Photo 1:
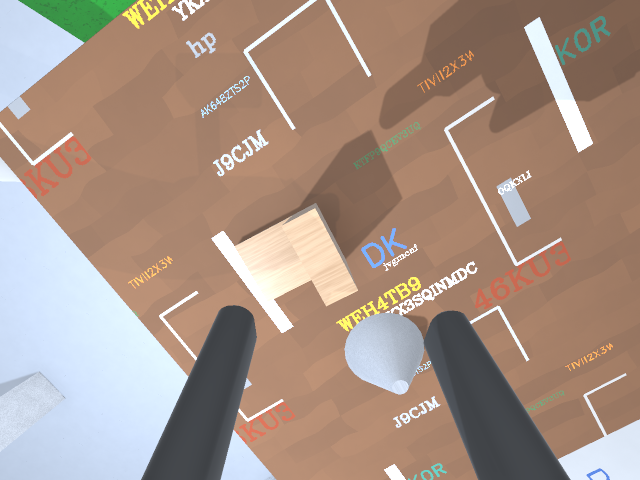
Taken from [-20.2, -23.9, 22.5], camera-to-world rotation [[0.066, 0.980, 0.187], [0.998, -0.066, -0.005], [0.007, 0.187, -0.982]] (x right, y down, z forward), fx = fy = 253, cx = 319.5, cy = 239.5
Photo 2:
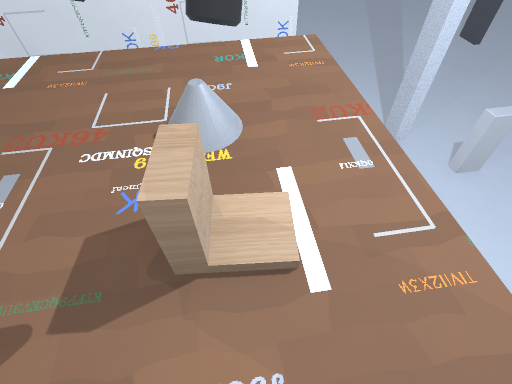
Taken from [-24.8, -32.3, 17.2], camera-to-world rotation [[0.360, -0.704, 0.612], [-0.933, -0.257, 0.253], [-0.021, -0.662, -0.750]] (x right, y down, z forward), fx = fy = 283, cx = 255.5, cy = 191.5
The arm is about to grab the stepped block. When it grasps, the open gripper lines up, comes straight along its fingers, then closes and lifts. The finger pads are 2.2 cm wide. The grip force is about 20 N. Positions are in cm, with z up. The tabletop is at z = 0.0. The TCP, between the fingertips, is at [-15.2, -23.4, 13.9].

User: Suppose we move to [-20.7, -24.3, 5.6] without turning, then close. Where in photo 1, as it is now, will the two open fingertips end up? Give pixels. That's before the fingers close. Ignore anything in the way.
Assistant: [262, 182] and [359, 185]

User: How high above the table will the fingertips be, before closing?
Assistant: 5.6 cm

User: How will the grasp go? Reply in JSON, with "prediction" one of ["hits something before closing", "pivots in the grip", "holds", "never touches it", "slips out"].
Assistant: {"prediction": "slips out"}
